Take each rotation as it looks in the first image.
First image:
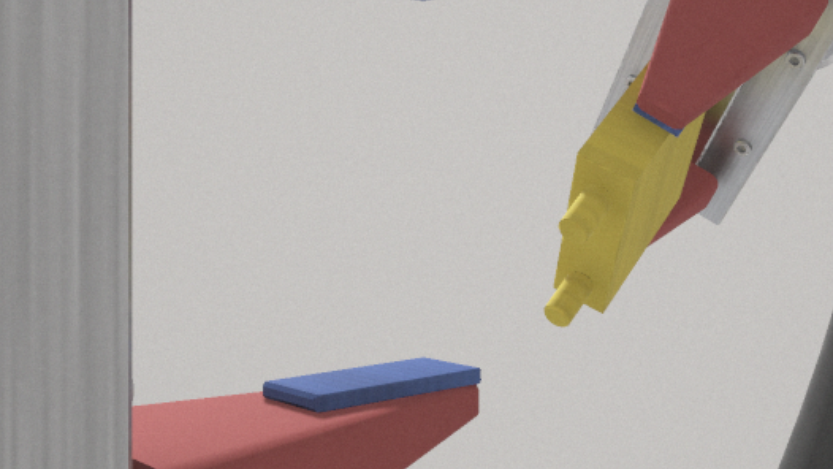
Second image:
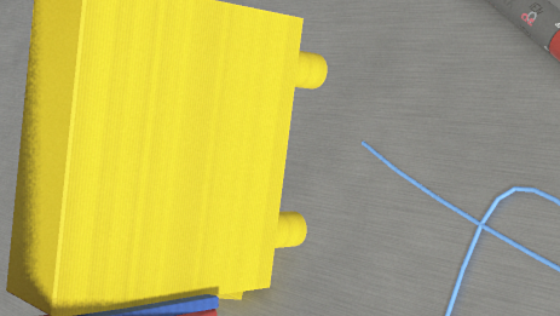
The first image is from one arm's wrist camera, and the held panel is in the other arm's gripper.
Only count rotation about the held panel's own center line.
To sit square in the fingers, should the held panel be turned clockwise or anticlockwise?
Clockwise
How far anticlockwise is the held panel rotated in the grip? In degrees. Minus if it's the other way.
8.3
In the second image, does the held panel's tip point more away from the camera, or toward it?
Away
